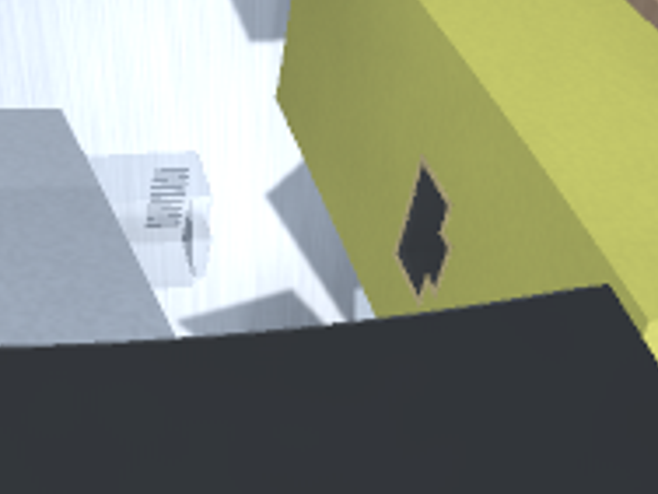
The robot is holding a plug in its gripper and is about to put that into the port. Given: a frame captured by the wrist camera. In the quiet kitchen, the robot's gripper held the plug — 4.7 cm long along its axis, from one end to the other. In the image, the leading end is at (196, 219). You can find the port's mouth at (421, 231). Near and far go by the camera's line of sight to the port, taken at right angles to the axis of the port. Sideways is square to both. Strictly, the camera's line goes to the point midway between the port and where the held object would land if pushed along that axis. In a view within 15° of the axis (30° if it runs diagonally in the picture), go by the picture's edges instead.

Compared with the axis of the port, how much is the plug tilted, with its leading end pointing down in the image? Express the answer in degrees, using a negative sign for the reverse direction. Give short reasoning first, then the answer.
Leading end at (196, 219)
10 mm back along its center line: (93, 224)
If it were straight, that would be at (92, 224)
The difference has a component of 0.2 px down in the image
At about 10.52 px/mm, that's 0.2 / 10.52 = 0.0 mm
Its tail end leans asin(0.0 / 10) = 0° that way
So: 0
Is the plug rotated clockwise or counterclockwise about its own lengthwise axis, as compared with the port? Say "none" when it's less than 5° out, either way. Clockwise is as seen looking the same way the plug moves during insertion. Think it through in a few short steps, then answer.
Across its leading end, its midline runs from (187, 262) to (205, 172)
Matched to the port, that would run from (188, 264) to (205, 171)
So it's rolled about 2° clockwise
So: none
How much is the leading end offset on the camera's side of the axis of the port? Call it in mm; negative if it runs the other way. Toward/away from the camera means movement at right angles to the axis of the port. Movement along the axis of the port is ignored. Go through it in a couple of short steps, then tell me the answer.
Leading end at (196, 219), port at (421, 231)
Gap along the axis ≈ 22.9 mm
Pushed straight in, it lands at (416, 200)
Its miss has a component of 3.6 px away from the camera
Scale that way ≈ 4.1 px/mm
Offset = 3.6 / 4.1 = 0.9 mm
So: -0.9
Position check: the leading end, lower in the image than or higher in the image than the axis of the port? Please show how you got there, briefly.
Leading end at (196, 219), port at (421, 231)
Gap along the axis ≈ 22.9 mm
Pushed straight in, it lands at (416, 200)
Its miss has a component of 31.0 px up in the image
Scale that way ≈ 9.98 px/mm
Offset = 31.0 / 9.98 = 3.1 mm
So: higher
